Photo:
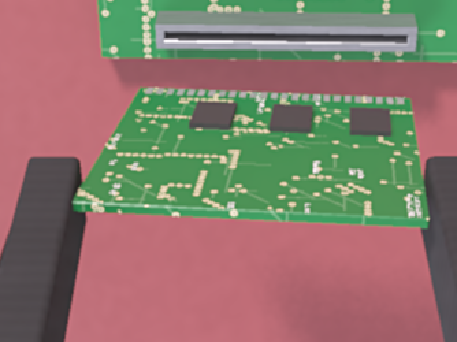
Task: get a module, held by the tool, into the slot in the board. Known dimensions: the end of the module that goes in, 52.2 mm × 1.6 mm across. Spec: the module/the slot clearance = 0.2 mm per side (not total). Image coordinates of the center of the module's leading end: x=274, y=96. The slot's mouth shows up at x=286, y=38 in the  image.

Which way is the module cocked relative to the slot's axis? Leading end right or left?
Right
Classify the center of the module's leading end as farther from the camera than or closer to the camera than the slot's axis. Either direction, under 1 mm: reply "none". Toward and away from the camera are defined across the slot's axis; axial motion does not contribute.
Closer
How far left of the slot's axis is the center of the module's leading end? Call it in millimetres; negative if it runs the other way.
2.6
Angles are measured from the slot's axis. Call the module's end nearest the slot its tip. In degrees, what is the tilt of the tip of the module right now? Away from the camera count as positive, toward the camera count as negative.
+11°
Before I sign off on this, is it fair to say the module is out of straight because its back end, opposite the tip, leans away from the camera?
No
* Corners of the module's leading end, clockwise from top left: x=143, y=86, x=407, y=97, x=406, y=105, x=144, y=94
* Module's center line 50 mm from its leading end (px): x=252, y=198
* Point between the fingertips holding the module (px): x=253, y=189
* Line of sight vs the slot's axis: 26°
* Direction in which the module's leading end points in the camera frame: [0.07, -0.39, 0.92]
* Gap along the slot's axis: 29.0 mm
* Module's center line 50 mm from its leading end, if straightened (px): x=275, y=252
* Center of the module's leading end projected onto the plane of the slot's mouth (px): x=274, y=31
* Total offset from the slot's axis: 3.1 mm
